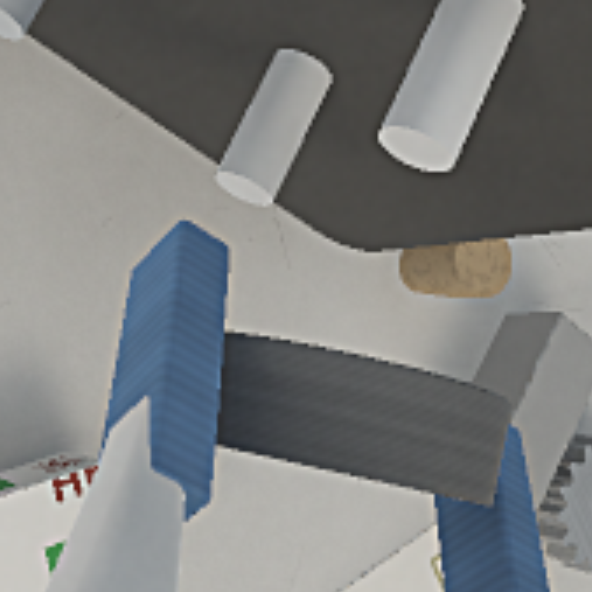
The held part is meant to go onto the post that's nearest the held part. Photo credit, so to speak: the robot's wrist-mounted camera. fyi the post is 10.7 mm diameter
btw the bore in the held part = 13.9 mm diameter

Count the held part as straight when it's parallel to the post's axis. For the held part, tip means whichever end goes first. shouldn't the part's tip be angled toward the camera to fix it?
no

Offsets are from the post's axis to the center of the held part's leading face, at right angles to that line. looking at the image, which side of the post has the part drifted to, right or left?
right

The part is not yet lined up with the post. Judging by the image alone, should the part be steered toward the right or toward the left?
Toward the left

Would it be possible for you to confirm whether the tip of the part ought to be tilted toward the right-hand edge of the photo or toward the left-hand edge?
It ought to be tilted toward the right-hand edge.
